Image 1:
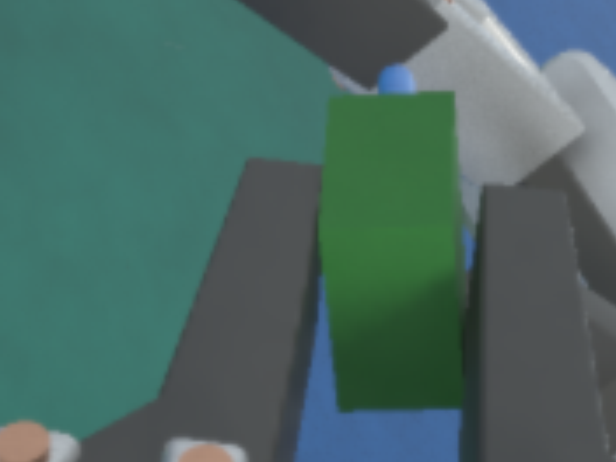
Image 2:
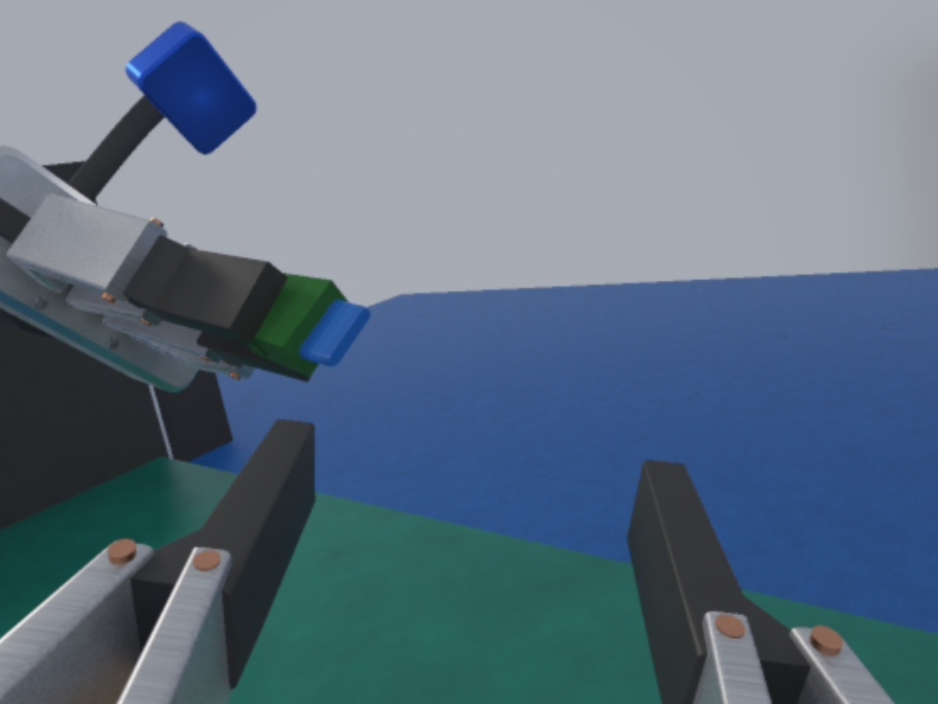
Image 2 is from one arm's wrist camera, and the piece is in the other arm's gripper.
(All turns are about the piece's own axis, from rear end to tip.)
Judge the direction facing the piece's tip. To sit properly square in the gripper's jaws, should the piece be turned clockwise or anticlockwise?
Anticlockwise

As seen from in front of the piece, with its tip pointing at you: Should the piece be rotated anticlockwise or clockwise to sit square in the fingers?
Anticlockwise

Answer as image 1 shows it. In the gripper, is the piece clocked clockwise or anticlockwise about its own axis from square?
Anticlockwise

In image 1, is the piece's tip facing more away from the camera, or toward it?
Away
